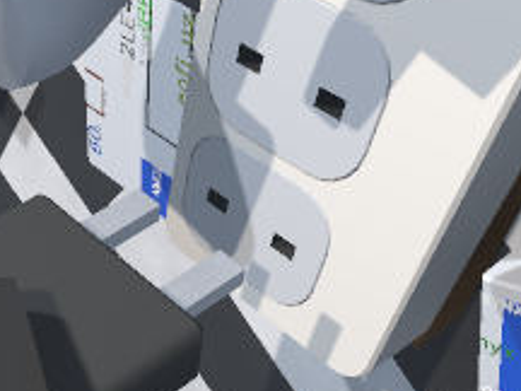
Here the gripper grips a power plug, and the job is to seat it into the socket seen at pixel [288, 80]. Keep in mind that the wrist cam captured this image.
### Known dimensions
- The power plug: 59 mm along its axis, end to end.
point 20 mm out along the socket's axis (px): [221, 114]
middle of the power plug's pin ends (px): [190, 233]
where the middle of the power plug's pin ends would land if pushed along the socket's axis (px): [347, 143]
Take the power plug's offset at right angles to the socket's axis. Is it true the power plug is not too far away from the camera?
Yes
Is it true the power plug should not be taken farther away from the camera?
No
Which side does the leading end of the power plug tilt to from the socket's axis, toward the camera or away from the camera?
toward
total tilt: 5°
